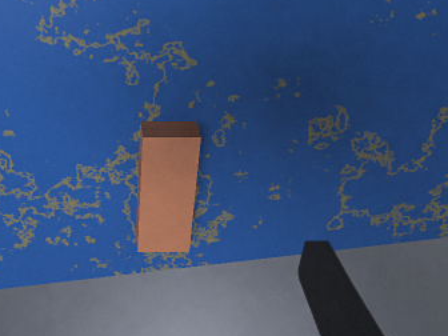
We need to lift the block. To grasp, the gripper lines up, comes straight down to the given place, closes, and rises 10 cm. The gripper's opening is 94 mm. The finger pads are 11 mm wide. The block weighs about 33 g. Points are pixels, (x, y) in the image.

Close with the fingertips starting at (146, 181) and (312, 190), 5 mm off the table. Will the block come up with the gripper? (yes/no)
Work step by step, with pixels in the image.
Way in: a finger hits the block at (140, 199).
Answer: no
